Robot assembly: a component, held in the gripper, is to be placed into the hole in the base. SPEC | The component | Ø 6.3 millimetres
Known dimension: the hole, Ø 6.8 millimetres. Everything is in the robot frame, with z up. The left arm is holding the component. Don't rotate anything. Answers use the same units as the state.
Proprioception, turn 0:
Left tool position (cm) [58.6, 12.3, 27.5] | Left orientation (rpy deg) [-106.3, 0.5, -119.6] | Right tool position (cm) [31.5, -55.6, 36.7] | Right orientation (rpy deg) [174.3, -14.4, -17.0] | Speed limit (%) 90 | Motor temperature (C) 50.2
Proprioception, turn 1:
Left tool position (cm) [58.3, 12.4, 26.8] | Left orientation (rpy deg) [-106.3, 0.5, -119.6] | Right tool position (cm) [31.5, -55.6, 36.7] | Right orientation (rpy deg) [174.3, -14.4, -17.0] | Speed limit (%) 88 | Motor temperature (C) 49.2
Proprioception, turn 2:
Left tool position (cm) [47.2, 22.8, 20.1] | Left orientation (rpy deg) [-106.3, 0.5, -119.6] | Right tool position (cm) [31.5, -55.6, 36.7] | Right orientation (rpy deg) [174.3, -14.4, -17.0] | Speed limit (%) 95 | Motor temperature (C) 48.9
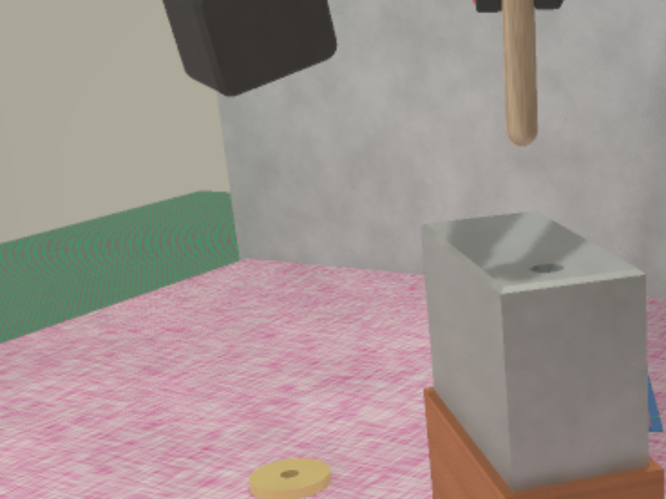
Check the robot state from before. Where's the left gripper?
[47.2, 22.8, 20.1]
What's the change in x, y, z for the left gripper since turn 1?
[-11.1, 10.4, -6.7]
